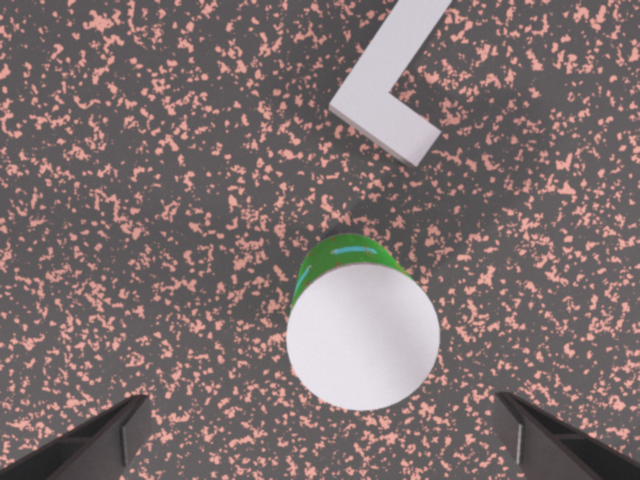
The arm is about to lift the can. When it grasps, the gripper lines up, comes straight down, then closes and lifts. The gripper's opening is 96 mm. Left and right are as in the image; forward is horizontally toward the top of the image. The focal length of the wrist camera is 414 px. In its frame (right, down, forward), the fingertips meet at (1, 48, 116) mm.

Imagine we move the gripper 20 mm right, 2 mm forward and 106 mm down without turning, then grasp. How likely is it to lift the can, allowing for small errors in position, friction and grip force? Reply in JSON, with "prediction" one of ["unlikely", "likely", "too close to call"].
{"prediction": "likely"}

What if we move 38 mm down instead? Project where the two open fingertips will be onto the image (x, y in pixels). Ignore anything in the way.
(192, 354) and (450, 352)

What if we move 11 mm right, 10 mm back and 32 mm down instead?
(219, 387) and (485, 386)

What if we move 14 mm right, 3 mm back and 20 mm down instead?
(219, 386) and (510, 384)
